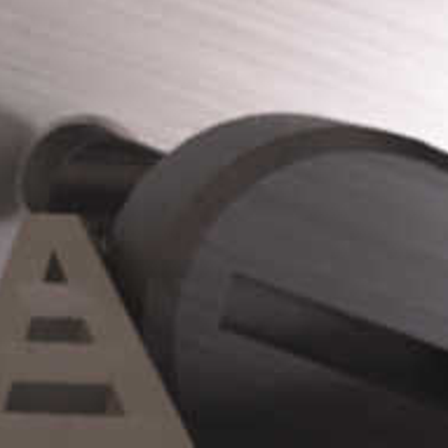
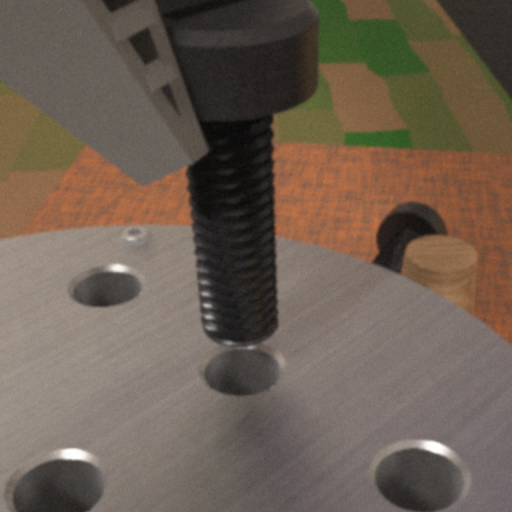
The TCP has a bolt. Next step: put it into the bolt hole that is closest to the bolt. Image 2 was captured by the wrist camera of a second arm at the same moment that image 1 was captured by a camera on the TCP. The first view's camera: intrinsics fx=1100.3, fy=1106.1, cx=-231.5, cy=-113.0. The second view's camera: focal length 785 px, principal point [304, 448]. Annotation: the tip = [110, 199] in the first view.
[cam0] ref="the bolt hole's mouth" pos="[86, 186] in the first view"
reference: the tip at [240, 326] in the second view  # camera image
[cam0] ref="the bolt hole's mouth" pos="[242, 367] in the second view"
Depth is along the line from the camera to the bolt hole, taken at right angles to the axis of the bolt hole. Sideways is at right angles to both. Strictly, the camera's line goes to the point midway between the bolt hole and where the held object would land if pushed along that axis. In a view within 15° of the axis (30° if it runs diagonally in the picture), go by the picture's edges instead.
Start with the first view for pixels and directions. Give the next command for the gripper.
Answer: It's lined up and straight, so slide it straight in.
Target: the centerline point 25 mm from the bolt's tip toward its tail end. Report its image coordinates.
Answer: [185, 243]
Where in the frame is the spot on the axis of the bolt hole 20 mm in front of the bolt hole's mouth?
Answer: [134, 215]
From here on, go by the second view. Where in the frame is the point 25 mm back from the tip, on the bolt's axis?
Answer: [233, 213]
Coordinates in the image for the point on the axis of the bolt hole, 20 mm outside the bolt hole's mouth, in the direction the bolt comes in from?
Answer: [237, 287]
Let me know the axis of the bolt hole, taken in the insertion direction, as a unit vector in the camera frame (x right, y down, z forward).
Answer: [0.00, 0.72, 0.70]
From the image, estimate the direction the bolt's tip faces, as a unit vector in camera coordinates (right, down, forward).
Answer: [0.00, 0.72, 0.70]
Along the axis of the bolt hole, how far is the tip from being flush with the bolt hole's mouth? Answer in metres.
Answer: 0.0108 m
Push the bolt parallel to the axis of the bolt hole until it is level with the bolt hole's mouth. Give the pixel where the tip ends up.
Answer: [243, 367]
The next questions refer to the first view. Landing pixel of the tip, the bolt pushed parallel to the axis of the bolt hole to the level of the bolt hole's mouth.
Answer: [86, 185]
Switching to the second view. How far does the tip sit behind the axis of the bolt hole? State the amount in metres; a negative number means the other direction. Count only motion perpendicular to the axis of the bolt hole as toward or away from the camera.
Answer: -0.0001
